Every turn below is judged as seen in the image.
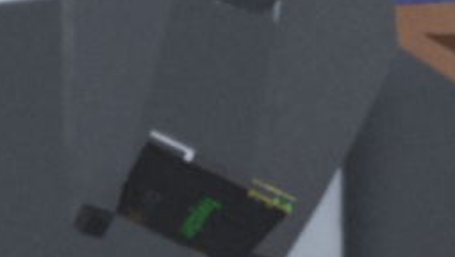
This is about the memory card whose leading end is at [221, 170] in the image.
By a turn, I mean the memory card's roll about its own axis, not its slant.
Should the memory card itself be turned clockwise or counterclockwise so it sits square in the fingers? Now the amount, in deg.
Counterclockwise, 10 deg
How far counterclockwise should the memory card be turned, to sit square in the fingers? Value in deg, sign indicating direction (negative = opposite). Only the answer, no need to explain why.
10
